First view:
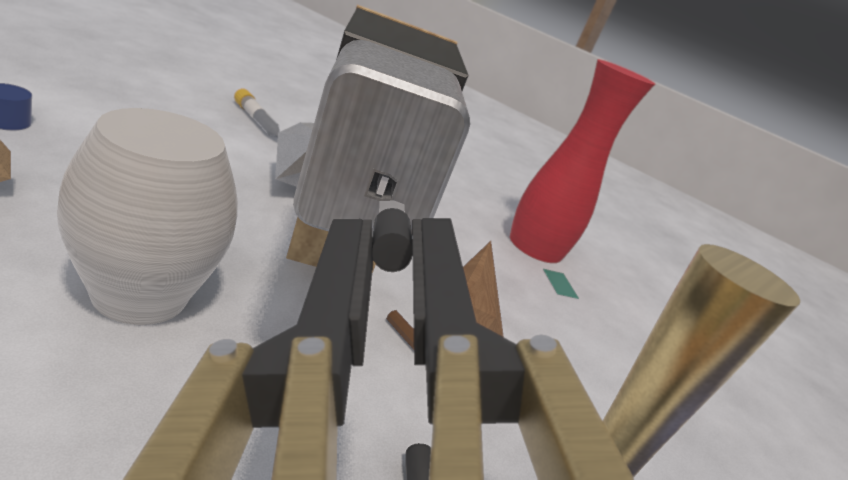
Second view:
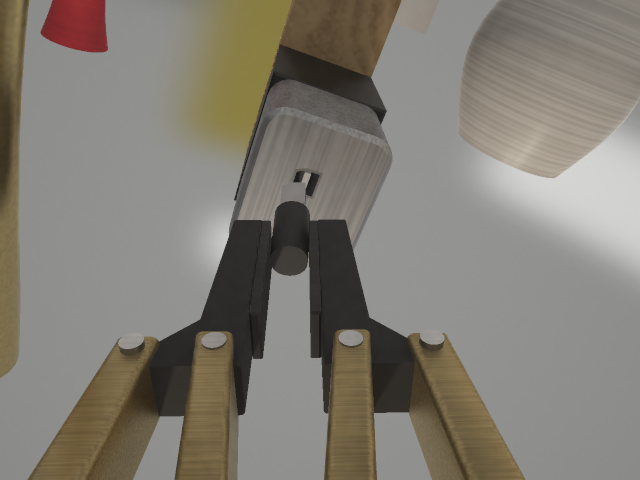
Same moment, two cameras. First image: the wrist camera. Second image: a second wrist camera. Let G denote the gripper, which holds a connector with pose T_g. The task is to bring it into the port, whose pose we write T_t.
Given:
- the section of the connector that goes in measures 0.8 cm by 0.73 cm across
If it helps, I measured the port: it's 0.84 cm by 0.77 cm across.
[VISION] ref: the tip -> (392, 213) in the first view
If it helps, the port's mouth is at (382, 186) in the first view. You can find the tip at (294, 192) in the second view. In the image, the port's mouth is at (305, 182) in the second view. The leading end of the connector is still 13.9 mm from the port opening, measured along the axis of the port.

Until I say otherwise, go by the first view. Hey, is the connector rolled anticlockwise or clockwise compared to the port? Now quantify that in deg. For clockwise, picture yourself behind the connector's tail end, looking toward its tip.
anticlockwise, 19 degrees
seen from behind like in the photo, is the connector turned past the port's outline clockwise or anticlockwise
anticlockwise
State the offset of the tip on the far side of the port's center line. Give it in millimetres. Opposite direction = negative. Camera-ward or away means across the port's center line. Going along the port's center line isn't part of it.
2.2
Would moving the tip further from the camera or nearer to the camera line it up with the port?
nearer
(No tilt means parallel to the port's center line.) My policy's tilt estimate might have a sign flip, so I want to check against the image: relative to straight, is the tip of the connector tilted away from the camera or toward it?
The tip is tilted away from the camera.
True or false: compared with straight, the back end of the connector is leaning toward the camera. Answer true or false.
true
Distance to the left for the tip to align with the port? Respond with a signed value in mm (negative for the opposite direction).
3.6
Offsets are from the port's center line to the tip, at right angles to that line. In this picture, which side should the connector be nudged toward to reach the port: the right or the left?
It should be nudged toward the left.
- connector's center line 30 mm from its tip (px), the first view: (392, 248)
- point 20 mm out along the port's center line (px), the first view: (379, 214)
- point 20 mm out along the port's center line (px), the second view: (305, 208)
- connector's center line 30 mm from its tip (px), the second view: (289, 253)
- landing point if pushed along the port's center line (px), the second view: (294, 175)
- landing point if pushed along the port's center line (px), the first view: (393, 193)
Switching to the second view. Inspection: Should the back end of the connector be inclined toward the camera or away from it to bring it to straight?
The back end should be inclined 9° toward the camera.
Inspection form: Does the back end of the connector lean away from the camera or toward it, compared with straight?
The back end leans 9° away from the camera.
